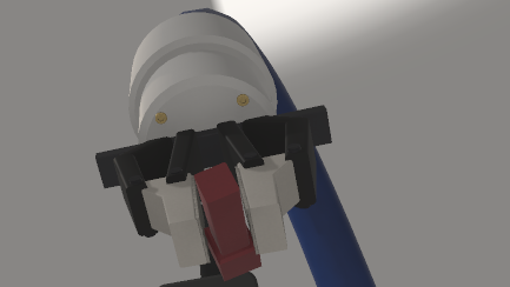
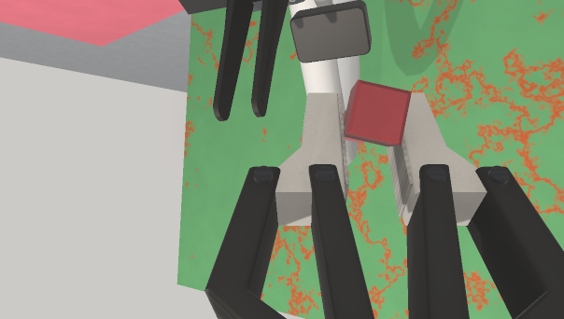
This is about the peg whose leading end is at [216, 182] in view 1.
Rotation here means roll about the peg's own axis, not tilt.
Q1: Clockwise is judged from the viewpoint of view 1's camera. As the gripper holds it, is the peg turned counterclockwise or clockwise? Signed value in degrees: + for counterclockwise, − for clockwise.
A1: 13.1
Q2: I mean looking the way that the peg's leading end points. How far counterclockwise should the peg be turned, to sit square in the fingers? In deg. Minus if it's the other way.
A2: 13.1
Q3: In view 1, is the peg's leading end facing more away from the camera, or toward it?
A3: Toward
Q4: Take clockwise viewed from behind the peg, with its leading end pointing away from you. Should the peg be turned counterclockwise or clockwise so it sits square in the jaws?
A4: Counterclockwise
